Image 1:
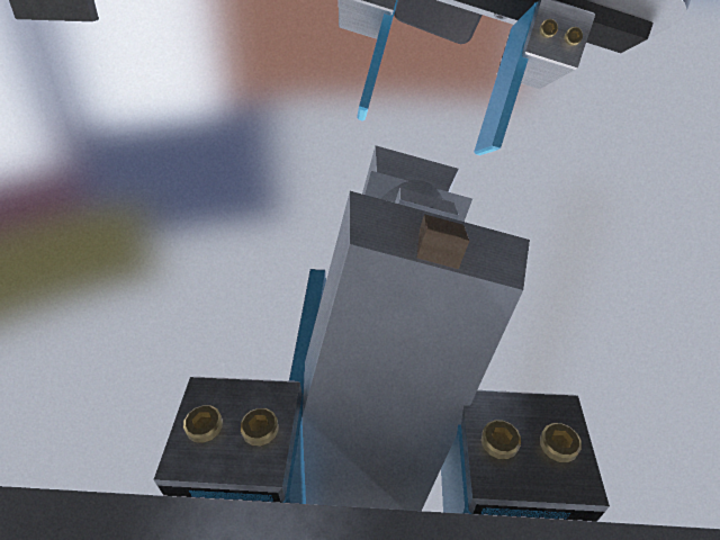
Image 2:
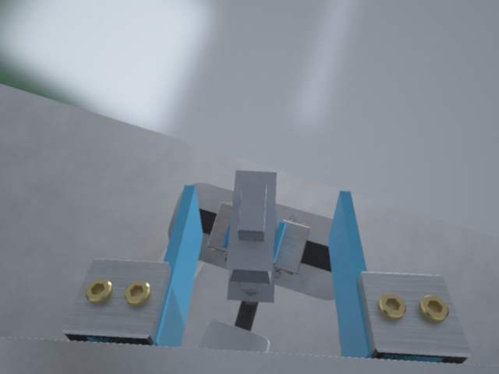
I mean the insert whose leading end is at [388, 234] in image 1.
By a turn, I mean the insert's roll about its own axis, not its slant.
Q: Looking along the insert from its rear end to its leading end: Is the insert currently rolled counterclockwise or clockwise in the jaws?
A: Clockwise
